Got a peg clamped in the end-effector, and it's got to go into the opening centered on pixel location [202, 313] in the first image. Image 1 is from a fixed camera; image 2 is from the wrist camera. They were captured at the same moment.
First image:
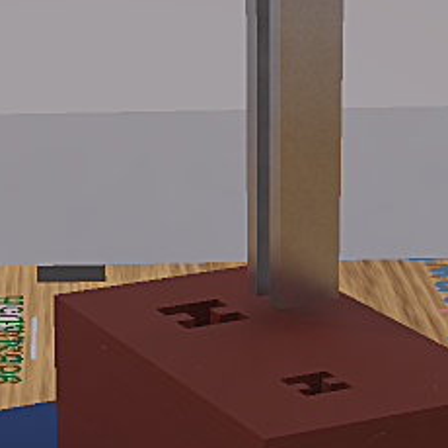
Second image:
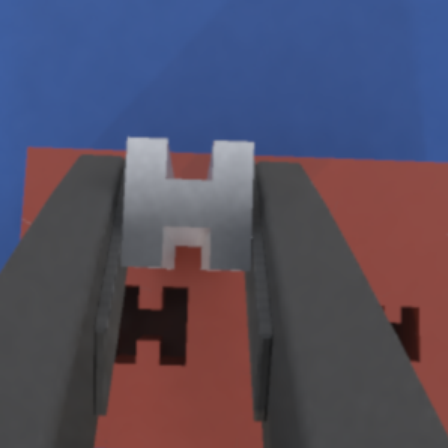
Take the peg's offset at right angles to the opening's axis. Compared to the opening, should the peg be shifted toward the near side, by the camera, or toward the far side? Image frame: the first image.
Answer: Toward the near side, 2.0 mm.

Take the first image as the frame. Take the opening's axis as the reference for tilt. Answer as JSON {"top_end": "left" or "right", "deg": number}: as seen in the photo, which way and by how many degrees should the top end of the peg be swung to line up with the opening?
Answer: {"top_end": "right", "deg": 1.6}

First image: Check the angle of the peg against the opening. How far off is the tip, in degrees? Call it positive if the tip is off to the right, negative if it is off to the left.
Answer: +1.6°

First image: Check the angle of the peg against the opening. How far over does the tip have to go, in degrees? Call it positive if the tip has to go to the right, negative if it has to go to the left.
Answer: -1.6°

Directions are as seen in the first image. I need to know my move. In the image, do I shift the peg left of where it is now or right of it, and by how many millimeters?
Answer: Left of it, 15.6 mm
